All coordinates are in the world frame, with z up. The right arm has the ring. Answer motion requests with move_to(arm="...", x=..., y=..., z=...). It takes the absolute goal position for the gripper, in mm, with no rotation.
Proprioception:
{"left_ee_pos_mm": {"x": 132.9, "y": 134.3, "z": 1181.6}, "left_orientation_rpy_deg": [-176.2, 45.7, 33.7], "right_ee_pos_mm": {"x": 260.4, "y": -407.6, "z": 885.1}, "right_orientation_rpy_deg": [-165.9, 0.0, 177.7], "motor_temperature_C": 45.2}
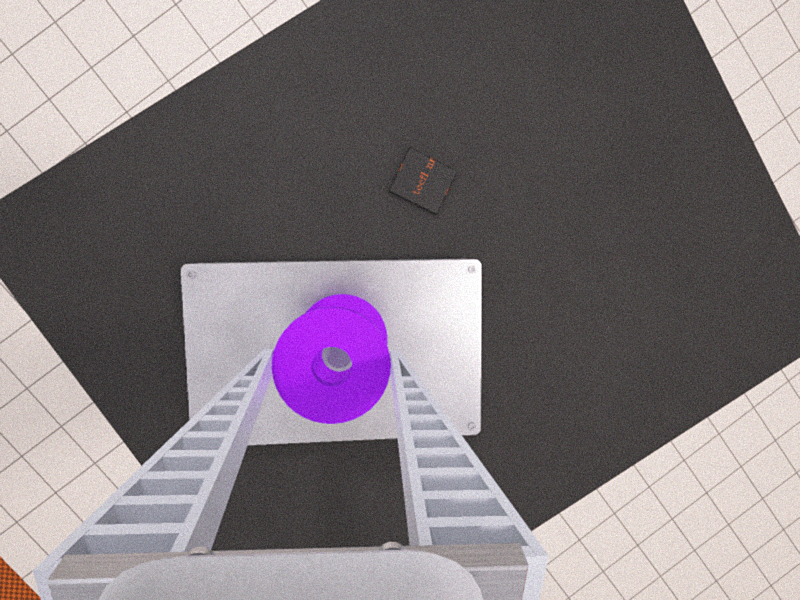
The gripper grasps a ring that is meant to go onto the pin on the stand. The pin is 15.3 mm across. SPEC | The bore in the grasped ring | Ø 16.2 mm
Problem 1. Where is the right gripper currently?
{"x": 260.4, "y": -407.6, "z": 885.1}
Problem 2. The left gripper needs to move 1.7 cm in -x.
move_to(arm="left", x=115.9, y=134.3, z=1181.6)
